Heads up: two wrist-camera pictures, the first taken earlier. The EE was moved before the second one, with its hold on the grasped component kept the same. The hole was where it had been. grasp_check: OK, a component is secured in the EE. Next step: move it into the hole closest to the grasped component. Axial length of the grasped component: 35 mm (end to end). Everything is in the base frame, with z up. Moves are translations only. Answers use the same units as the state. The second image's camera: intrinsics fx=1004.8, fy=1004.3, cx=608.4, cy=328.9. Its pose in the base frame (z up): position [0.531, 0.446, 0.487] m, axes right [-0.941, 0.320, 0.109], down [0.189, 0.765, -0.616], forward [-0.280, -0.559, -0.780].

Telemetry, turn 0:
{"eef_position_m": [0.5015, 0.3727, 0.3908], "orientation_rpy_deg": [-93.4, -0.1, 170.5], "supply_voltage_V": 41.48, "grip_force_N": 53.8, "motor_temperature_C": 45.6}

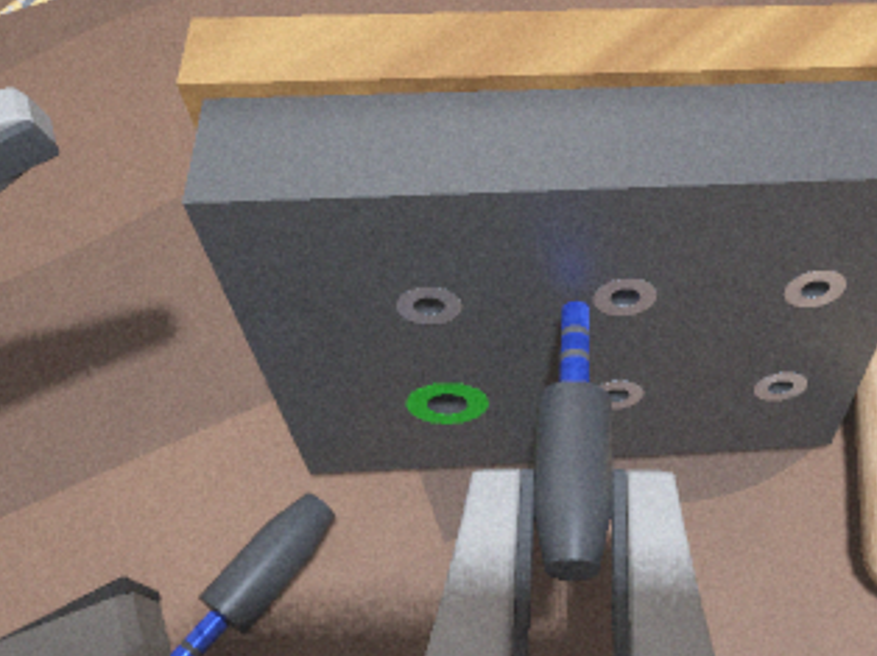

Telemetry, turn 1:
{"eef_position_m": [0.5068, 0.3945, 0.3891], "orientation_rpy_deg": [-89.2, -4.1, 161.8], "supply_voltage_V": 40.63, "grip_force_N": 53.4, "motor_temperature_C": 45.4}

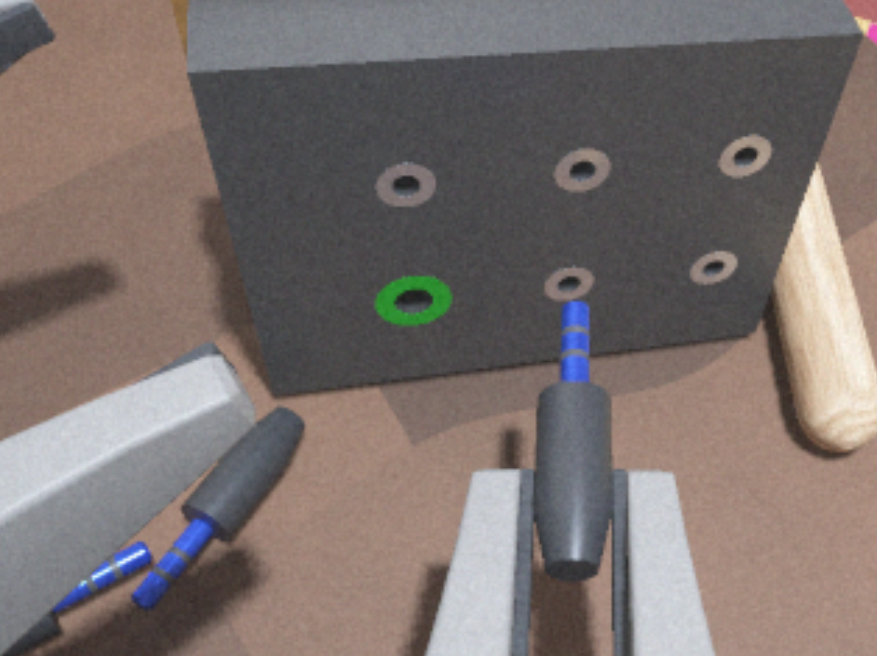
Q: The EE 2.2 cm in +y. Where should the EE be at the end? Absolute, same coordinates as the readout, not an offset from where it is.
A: [0.5068, 0.4165, 0.3891]
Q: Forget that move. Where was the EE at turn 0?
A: [0.5015, 0.3727, 0.3908]
